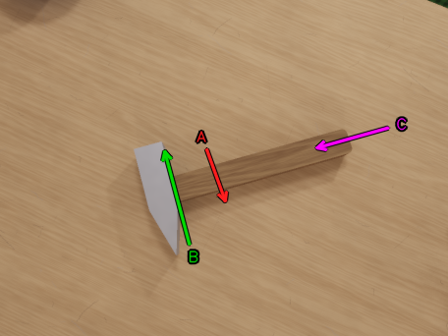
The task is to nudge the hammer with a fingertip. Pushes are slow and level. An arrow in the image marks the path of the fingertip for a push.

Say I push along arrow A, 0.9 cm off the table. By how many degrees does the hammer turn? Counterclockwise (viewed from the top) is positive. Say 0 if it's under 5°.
-35
